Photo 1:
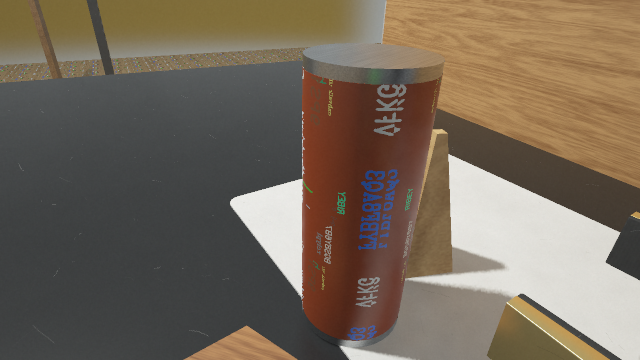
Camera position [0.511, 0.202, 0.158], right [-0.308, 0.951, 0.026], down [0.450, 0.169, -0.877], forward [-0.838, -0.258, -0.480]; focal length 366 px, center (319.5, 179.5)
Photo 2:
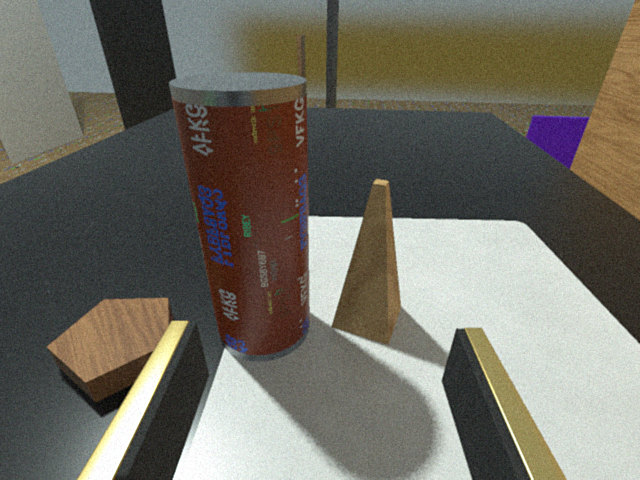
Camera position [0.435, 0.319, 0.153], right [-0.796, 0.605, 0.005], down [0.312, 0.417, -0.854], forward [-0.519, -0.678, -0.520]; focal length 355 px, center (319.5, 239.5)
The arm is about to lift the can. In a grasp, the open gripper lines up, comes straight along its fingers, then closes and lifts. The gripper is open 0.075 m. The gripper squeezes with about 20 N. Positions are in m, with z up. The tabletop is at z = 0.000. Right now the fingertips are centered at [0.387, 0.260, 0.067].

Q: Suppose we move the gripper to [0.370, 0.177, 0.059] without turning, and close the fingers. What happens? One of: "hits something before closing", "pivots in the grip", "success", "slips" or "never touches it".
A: success

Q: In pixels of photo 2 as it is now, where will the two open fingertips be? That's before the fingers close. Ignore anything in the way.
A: [177, 241] and [325, 243]

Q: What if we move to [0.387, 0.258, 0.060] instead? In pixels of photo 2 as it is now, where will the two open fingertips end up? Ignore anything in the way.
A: [205, 360] and [439, 366]

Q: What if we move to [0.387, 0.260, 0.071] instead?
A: [201, 340] and [450, 346]

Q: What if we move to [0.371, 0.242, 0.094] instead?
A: [219, 234] and [449, 238]
